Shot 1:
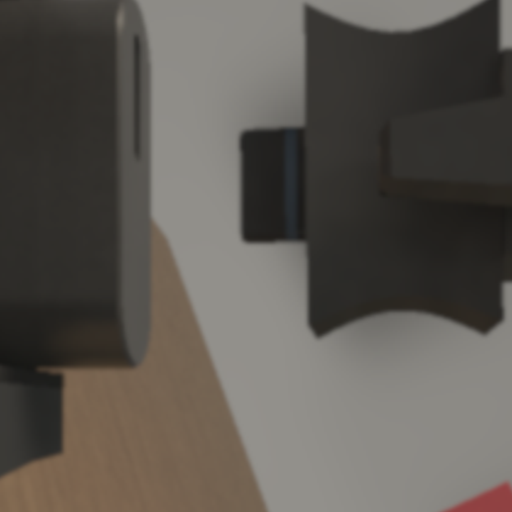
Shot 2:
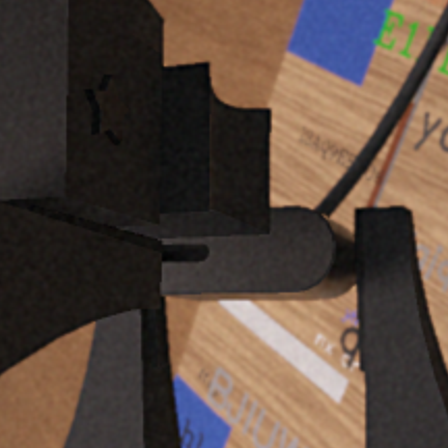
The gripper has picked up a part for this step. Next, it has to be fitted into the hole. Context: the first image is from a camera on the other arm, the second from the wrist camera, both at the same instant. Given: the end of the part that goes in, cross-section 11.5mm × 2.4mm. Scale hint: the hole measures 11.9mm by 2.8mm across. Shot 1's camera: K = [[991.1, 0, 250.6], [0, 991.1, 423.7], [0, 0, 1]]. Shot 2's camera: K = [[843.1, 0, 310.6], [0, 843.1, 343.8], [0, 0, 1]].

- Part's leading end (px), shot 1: (241, 187)
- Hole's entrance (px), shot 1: (137, 98)
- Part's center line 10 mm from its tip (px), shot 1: (340, 182)
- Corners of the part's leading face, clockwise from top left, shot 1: (239, 130), (242, 136), (243, 242), (240, 238)
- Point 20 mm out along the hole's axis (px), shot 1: (350, 89)
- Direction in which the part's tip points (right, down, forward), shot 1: [-0.99, 0.01, 0.13]
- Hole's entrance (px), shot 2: (172, 253)
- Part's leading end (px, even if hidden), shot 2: (188, 188)
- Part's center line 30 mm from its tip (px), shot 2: (57, 133)
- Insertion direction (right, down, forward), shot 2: [0.31, 0.02, 0.95]
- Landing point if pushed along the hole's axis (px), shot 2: (214, 199)
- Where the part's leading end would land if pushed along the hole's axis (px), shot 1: (155, 189)
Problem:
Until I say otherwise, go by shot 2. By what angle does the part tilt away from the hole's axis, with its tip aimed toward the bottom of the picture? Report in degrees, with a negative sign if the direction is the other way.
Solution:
-0.4
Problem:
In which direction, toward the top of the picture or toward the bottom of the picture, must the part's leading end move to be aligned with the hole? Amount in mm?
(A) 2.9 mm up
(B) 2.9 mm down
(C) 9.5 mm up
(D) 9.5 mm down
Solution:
D
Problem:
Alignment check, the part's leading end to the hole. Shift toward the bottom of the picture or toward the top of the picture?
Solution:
Down
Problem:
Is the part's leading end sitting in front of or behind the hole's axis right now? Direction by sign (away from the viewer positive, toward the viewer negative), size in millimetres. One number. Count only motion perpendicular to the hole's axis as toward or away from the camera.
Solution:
-3.8
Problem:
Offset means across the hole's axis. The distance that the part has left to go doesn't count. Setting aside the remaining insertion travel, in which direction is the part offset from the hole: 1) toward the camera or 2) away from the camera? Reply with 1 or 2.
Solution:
1
